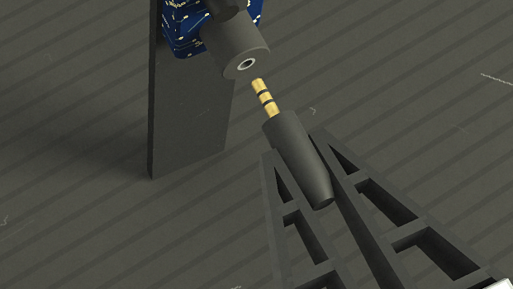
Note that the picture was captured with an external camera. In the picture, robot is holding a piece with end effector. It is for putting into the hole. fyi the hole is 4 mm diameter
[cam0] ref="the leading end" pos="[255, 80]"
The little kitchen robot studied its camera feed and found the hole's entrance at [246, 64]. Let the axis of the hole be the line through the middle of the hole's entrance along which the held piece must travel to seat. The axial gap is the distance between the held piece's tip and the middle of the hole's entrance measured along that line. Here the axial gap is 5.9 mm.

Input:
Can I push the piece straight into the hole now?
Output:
Yes. It's lined up and straight, so push it straight in.
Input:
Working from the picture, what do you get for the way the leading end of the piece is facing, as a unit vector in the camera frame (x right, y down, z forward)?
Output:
[-0.42, -0.81, 0.40]
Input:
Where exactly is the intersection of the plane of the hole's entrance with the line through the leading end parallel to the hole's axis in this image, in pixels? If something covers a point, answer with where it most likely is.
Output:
[246, 64]
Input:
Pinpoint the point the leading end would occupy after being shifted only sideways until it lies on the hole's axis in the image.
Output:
[255, 80]
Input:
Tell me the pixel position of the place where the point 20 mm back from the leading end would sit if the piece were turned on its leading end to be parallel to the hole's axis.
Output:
[288, 138]
